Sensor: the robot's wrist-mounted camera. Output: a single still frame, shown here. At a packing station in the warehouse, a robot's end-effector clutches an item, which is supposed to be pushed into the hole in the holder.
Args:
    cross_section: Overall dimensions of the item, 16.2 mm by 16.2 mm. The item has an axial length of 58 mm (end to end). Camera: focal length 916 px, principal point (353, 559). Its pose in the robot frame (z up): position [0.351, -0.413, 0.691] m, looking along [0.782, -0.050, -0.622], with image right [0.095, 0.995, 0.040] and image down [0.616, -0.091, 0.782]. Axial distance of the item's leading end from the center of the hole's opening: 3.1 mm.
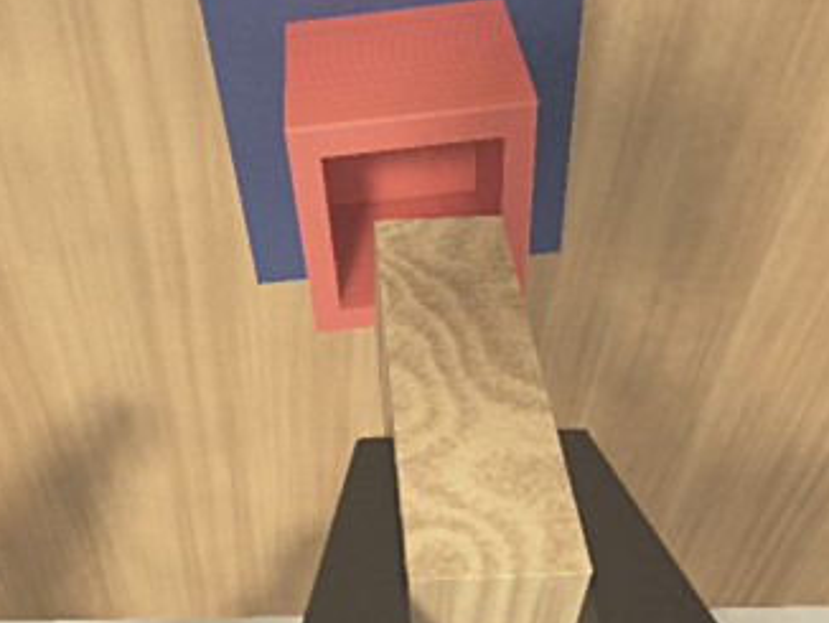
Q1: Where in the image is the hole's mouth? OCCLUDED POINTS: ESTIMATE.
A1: (415, 229)
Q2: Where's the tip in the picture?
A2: (434, 272)
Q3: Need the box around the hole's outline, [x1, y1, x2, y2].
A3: [320, 136, 504, 309]
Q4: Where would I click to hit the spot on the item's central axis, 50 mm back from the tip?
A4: (481, 564)
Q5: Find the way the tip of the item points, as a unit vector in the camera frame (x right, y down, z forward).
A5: [-0.04, -0.78, 0.62]
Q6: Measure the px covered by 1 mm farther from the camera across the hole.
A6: 6.7
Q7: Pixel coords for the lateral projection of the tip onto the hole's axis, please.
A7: (417, 243)
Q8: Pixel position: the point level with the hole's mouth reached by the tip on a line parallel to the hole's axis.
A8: (432, 259)
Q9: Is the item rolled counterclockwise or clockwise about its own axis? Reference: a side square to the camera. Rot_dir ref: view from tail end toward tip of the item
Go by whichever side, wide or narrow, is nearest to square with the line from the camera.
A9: Clockwise
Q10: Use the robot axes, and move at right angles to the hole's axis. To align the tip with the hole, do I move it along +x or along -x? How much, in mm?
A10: -x, 4.7 mm
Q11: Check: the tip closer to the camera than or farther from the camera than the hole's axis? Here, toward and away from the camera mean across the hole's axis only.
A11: Farther
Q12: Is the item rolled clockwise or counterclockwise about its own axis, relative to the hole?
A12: Clockwise
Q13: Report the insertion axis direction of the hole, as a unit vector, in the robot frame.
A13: [0.00, 0.00, -1.00]
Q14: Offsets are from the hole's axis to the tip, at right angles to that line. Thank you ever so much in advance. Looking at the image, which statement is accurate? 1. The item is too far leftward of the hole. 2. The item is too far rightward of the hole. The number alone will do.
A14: 2
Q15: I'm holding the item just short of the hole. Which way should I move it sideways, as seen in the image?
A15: Left.
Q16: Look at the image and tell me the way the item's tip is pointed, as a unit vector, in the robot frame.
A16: [0.00, 0.00, -1.00]
